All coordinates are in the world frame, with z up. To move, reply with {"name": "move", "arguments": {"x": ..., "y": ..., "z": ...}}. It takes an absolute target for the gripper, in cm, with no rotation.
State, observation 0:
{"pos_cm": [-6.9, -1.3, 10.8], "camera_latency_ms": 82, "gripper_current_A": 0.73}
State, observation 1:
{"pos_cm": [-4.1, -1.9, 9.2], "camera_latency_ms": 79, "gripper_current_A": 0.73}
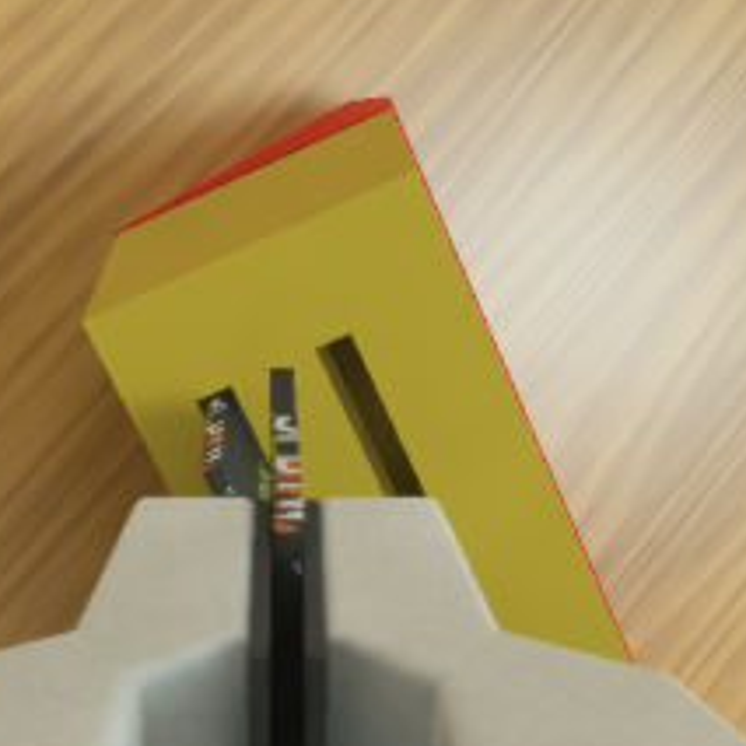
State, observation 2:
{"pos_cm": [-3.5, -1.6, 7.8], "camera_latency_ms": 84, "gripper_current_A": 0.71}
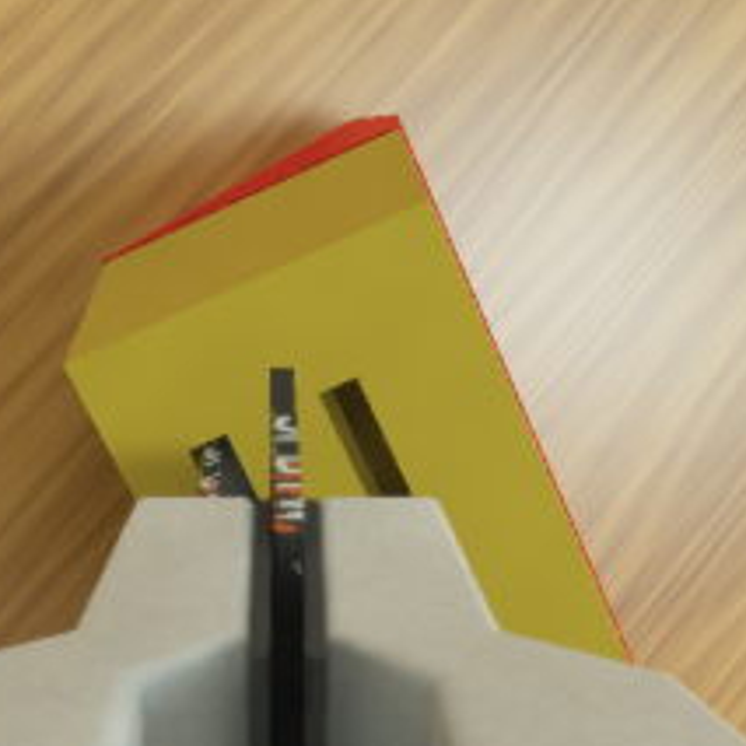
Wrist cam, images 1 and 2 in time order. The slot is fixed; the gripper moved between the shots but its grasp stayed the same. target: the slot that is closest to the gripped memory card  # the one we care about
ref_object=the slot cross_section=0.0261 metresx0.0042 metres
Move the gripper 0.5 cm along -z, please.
{"name": "move", "arguments": {"x": -3.5, "y": -1.6, "z": 7.3}}
